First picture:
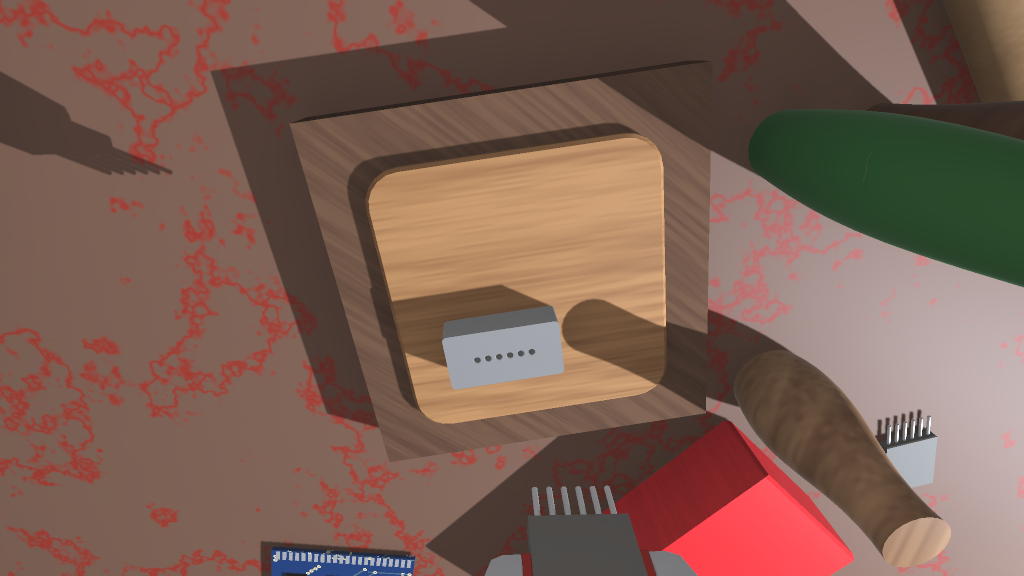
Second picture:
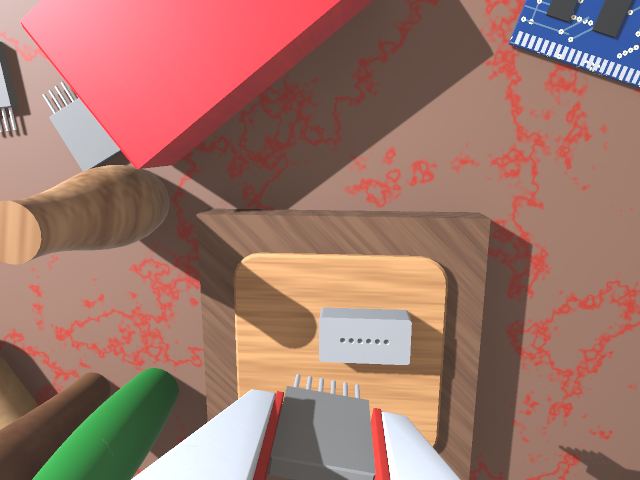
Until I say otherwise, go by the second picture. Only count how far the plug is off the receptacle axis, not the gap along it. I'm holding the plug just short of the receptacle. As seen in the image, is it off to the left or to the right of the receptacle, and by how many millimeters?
To the left, 8.8 mm
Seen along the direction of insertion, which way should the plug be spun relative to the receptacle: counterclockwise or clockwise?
It should be spun counterclockwise.
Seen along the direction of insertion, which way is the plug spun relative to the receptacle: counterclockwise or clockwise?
It's spun clockwise.
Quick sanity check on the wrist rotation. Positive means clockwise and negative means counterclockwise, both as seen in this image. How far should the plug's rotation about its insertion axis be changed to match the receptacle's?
-9°
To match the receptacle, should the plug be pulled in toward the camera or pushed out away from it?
Pushed out
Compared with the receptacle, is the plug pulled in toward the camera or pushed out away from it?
Pulled in
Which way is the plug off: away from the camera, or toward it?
toward
